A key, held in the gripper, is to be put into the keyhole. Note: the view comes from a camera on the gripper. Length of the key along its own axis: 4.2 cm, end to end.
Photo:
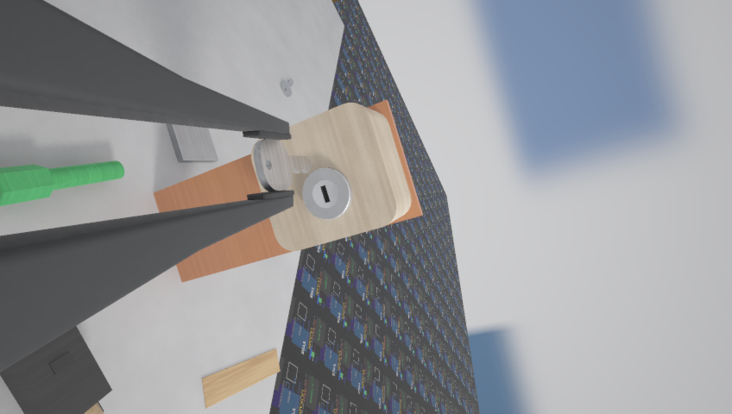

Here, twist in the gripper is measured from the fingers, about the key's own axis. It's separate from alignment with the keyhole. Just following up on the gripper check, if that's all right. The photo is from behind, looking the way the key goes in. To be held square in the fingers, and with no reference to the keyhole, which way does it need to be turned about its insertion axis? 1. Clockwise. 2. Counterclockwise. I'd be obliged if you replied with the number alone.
1

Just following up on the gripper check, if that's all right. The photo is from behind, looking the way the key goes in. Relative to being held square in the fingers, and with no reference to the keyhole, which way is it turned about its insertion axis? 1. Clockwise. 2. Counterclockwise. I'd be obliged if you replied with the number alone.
2

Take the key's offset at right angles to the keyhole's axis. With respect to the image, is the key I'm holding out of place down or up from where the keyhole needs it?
up

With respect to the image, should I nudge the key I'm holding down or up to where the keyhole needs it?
down

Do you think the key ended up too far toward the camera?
No

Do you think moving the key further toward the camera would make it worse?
No

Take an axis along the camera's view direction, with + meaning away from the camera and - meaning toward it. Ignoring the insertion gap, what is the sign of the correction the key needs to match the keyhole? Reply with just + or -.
-

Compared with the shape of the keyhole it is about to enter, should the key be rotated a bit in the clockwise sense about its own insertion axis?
No

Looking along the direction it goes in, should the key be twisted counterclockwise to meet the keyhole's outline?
Yes.

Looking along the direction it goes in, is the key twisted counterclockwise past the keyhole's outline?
No.
